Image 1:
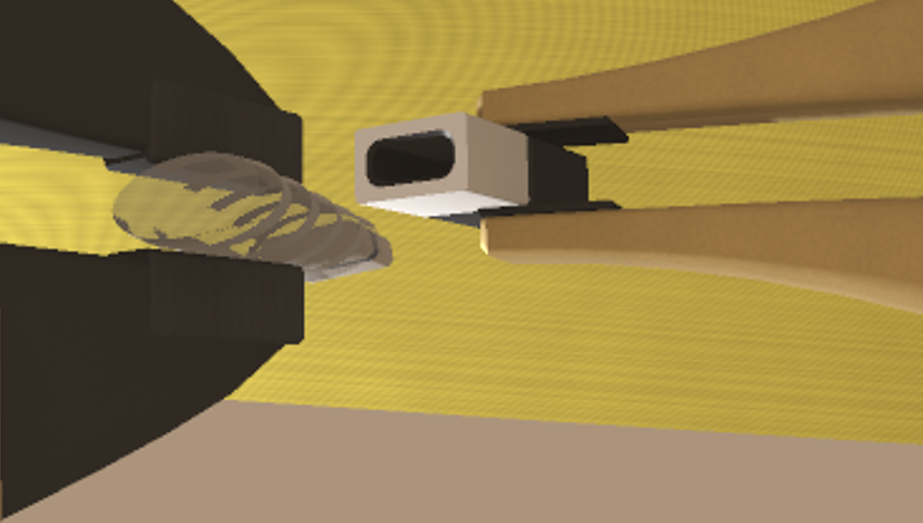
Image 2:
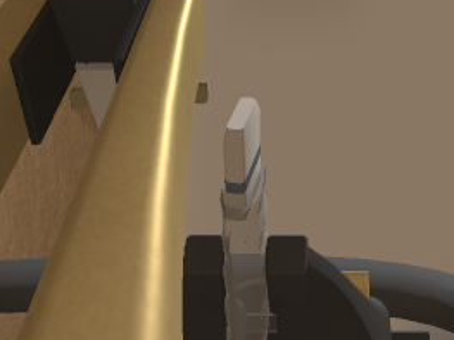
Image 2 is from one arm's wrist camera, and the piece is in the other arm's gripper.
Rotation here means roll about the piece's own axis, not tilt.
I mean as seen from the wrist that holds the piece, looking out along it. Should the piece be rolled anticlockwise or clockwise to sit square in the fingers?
Clockwise

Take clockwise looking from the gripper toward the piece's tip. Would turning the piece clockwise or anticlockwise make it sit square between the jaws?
Clockwise
